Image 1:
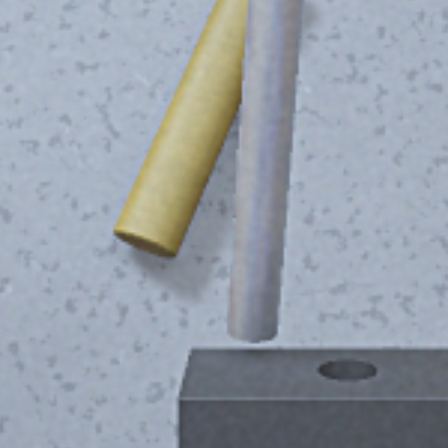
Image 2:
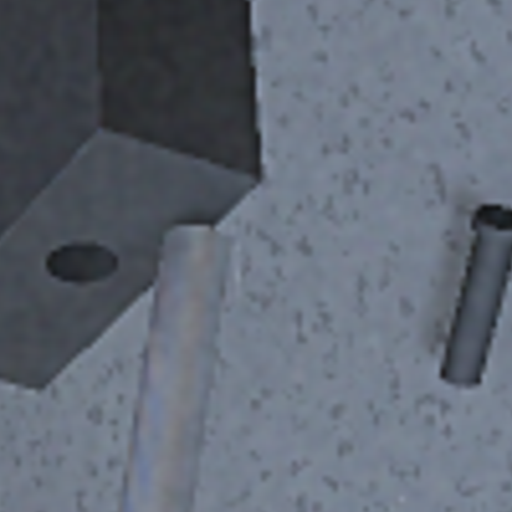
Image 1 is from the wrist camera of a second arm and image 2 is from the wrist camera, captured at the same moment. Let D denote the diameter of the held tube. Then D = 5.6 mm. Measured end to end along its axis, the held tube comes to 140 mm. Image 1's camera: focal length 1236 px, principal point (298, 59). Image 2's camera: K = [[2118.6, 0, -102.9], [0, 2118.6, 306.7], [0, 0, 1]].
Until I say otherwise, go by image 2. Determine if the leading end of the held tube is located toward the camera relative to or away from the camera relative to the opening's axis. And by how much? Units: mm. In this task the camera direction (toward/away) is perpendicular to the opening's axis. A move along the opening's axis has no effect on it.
6 mm toward
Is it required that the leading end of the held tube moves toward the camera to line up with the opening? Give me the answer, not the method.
no
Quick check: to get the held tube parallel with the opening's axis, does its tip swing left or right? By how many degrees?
10° left
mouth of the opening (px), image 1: (347, 370)
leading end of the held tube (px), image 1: (252, 330)
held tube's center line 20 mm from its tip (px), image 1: (264, 156)
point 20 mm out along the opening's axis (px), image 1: (348, 181)
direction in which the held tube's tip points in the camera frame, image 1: [-0.07, 0.96, 0.25]
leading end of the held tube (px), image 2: (197, 244)
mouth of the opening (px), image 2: (81, 263)
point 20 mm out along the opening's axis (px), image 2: (86, 468)
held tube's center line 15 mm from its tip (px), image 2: (172, 398)
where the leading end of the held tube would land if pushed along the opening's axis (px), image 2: (195, 218)
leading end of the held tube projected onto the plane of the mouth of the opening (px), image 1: (252, 353)
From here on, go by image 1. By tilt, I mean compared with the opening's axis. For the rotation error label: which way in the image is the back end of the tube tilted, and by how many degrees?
Right, 4°
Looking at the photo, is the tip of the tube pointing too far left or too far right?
It's pointing too far left.
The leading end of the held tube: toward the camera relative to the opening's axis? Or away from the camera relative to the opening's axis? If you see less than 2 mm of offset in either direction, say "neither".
away
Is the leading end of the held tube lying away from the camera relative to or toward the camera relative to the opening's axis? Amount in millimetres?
5 mm away
